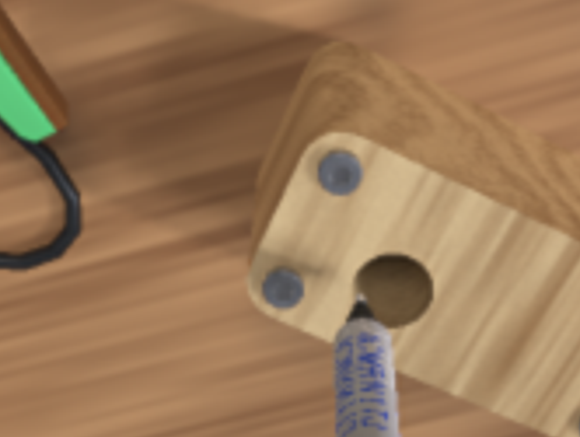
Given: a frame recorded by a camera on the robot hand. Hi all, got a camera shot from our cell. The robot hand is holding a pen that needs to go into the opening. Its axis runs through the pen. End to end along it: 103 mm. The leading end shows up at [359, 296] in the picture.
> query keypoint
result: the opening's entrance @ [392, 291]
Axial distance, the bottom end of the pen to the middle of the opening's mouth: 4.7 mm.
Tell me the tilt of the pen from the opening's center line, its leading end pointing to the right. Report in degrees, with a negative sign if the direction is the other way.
-1
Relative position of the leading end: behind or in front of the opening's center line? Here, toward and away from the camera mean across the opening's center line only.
in front
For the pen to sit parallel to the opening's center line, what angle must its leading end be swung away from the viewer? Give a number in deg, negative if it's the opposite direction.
3
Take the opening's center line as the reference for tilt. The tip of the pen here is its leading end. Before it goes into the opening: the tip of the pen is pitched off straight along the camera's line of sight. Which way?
Toward the lens
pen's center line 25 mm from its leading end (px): [365, 398]
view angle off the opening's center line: 29°
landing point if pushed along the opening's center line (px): [359, 280]
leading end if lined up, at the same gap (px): [393, 307]
